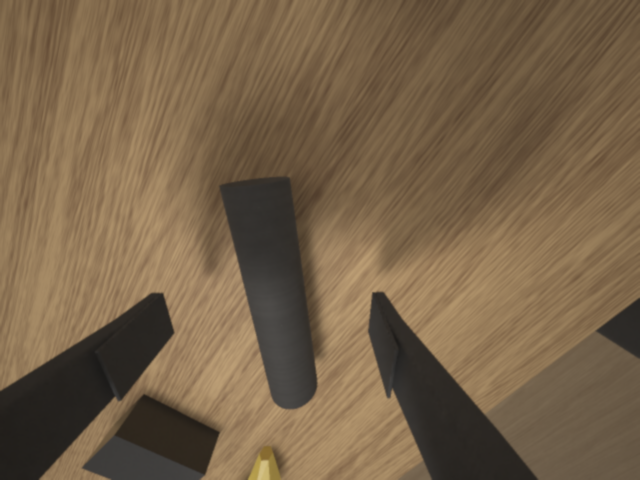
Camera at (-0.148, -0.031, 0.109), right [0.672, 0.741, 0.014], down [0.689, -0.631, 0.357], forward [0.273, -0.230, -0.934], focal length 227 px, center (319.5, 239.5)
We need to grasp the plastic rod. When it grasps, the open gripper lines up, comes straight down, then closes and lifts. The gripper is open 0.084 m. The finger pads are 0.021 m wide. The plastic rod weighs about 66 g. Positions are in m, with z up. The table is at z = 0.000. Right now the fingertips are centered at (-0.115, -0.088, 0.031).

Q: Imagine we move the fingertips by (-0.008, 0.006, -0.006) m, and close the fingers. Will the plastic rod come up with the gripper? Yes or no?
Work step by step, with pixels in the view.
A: Open fingertips: (169, 284) and (365, 284)
Their height above the table: 0.025 m
Way in: clear.
The fingers overlap it by 0.003 m from their tips.
They meet a corner or a slope.
That's too steep for friction to hold.
Answer: No

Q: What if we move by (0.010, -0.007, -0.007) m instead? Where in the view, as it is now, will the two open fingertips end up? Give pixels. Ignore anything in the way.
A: (188, 325) and (368, 324)
